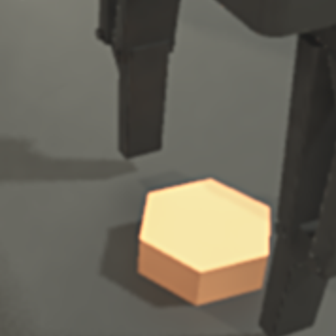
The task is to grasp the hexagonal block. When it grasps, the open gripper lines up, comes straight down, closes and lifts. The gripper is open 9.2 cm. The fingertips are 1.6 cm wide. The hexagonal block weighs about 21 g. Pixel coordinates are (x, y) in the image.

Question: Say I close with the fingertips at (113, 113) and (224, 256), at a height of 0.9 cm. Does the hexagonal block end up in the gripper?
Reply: No.
